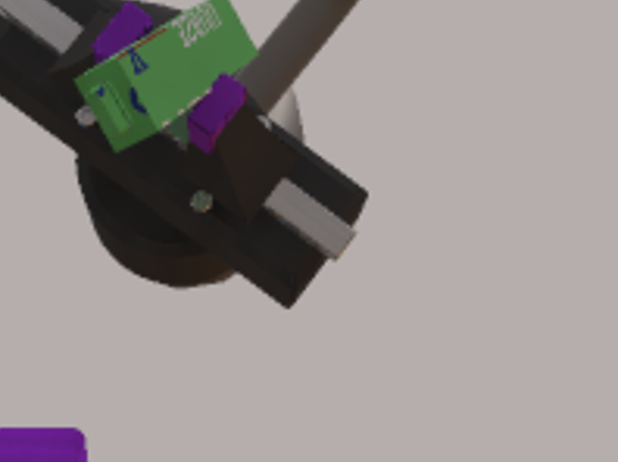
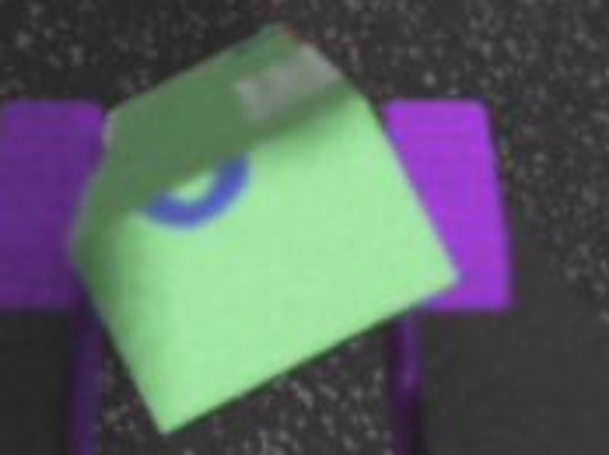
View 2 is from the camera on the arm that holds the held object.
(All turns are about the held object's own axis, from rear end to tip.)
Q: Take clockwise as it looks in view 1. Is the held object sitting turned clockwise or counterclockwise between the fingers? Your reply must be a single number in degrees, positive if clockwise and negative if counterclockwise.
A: 27
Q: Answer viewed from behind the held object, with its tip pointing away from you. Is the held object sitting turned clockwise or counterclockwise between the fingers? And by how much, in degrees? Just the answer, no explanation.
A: counterclockwise, 27°
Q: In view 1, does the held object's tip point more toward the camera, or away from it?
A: toward
